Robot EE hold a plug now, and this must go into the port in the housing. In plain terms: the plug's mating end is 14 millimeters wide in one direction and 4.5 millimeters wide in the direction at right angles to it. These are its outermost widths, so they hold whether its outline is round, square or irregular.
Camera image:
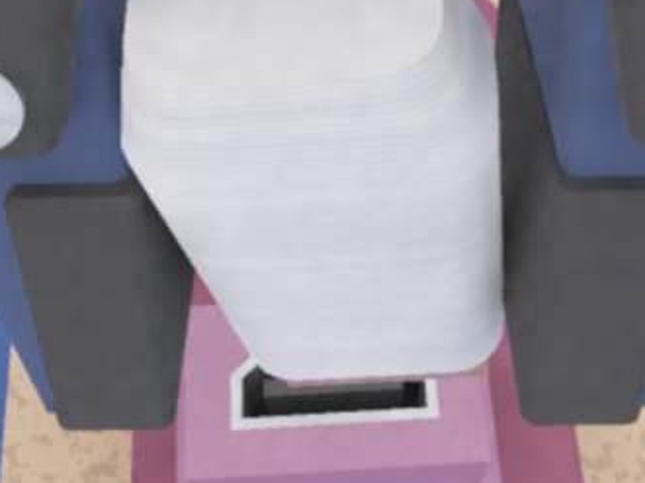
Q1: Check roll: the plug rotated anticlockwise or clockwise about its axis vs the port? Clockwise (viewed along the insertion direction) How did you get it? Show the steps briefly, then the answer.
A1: Across its tip, its midline runs from [289, 356] to [486, 346]
Matched to the port, that would run from [289, 361] to [486, 341]
So it's rolled about 3° clockwise
So: Clockwise
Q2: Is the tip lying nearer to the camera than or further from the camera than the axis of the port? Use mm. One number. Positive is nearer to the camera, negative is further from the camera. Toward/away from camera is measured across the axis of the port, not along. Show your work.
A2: Tip at [387, 351], port at [333, 381]
Gap along the axis ≈ 11.5 mm
Pushed straight in, it lands at [383, 398]
Its miss has a component of 16.1 px nearer to the camera
Scale that way ≈ 12.32 px/mm
Offset = 16.1 / 12.32 = 1.3 mm
So: 1.3
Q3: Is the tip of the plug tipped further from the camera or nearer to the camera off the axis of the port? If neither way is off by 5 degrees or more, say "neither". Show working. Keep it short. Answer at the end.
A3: If it were straight, the plug would be seen about 19° from end-on
It's seen about 19° from end-on
Its back end leans 19 - 19 = 0°
So: neither
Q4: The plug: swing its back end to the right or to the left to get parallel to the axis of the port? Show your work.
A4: Tip at [387, 351]
30 mm back along its center line: [326, 154]
If it were straight, that would be at [403, 150]
The difference has a component of 76.1 px to the left
At about 20.79 px/mm, that's 76.1 / 20.79 = 3.7 mm
Its back end leans asin(3.7 / 30) = 7° that way, so its tip points to the right
So: Right
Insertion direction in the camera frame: [0.01, 0.49, 0.87]
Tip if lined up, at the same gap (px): [330, 332]
